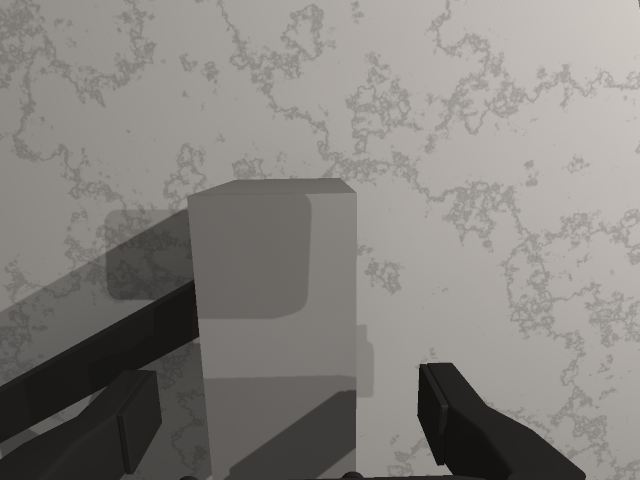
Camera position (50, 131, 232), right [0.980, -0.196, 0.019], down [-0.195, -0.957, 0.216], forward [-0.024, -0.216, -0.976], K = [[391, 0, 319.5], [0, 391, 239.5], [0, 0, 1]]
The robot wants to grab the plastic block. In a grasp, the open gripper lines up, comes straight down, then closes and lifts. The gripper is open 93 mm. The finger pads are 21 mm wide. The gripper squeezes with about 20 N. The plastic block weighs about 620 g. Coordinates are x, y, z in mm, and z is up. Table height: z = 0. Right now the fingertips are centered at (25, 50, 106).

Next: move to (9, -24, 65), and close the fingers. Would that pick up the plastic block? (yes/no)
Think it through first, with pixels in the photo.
Open fingertips: (203, 479) and (386, 474)
Their height above the table: 65 mm
Way in: clear.
Between the pads: nothing. They close 10 mm to the side of it.
Answer: no

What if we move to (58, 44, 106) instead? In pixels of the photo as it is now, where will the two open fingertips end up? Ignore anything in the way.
(252, 392) and (509, 385)

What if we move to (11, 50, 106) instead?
(122, 403) and (380, 396)
